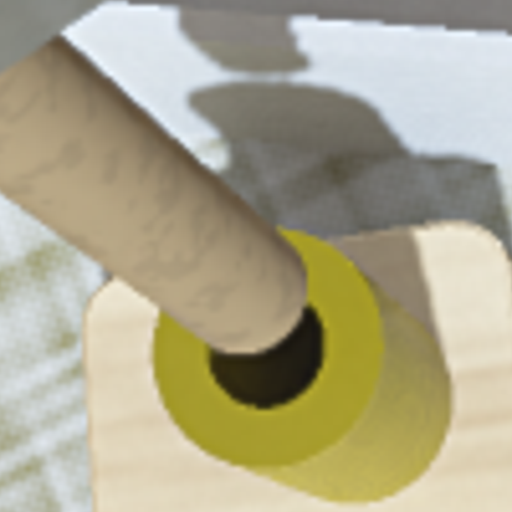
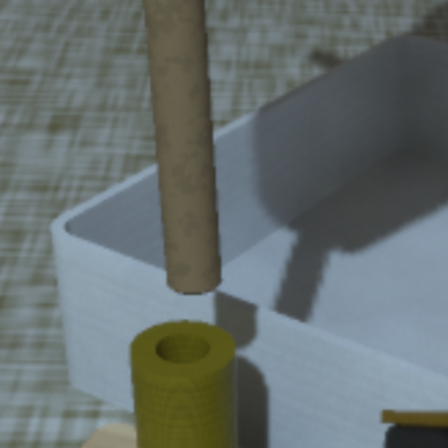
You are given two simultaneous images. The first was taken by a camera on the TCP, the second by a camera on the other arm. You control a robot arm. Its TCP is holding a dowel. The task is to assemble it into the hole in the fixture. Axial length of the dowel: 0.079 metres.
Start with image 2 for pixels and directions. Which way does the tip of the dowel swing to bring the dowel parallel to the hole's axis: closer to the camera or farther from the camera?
farther
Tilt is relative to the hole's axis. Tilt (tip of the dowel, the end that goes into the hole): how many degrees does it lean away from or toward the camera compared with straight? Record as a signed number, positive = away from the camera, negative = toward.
-8°
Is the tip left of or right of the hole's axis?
right
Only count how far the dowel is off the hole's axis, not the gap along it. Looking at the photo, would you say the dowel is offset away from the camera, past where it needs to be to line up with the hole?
Yes
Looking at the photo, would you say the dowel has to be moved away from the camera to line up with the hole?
No
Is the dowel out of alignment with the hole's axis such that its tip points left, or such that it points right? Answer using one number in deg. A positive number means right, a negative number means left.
+1
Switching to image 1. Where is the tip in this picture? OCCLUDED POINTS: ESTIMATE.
(249,293)
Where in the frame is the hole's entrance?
(266,346)
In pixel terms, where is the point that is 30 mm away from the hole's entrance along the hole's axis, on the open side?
(138,268)
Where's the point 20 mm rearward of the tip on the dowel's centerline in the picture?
(134,199)
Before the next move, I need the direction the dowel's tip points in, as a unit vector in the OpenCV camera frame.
[0.32, 0.43, 0.85]
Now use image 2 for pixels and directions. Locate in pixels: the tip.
(194,285)
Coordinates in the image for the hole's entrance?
(182,348)
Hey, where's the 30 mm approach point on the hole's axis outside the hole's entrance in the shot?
(173,178)
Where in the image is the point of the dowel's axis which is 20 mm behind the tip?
(185,162)
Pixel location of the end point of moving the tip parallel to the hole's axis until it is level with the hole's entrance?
(197,345)
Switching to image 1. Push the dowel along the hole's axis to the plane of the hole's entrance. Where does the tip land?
(289,320)
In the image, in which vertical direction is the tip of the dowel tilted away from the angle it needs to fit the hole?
Down
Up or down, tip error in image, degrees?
Down 6°
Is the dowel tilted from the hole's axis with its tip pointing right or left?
right
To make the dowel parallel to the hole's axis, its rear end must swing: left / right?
right
